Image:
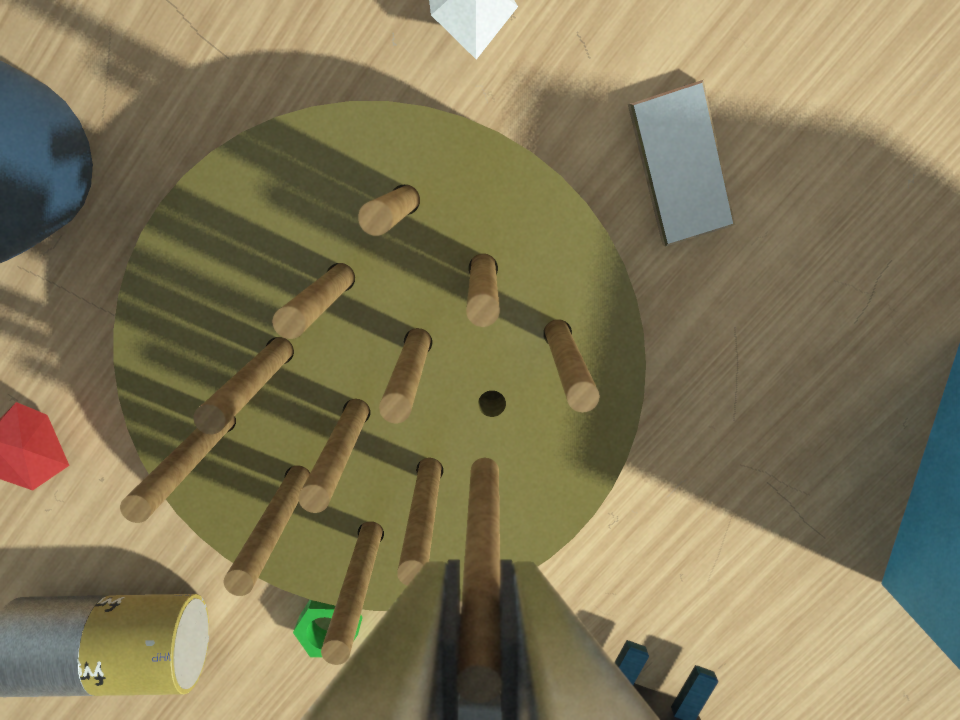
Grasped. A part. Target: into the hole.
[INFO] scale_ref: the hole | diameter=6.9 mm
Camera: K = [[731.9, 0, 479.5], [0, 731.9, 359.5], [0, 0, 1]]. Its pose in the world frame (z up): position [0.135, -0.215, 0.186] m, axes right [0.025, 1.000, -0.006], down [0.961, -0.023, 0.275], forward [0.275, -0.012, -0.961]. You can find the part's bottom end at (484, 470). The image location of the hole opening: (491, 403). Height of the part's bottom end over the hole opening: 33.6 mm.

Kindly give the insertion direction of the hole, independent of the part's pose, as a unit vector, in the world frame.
[0.00, 0.00, -1.00]
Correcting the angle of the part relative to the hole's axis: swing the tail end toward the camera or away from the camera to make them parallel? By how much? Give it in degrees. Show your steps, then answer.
If it were straight, the part would be seen about 25° from end-on
It's seen about 26° from end-on
Its tail end leans 26 - 25 = 1° away from the camera, so its tip points toward the camera
So: toward, 1°
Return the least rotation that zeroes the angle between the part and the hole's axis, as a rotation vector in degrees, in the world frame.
[-1, -2, 0]
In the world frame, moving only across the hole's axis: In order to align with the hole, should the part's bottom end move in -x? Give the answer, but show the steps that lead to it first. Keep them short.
Move right ≈ 1.8 mm, along [0.01, 1.00, 0.00]
Move away from the camera ≈ -2.4 mm, along [1.00, -0.01, 0.00]
x: 1.8 × 0.01 + -2.4 × 1.0 = -2.4 mm
So: yes
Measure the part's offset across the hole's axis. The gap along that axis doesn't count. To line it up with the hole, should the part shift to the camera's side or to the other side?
the camera's side
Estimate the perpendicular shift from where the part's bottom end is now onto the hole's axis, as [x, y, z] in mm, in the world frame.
[-2.3, 1.8, 0.0]
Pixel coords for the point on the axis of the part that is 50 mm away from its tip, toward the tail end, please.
(480, 634)
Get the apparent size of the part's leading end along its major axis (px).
28 px
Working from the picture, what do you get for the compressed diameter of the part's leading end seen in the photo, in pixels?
25 px
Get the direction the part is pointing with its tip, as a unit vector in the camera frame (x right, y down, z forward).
[0.02, -0.30, 0.95]
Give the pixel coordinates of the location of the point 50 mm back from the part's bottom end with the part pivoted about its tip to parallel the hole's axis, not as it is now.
(485, 625)
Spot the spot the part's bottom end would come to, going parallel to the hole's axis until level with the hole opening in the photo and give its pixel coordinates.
(484, 412)
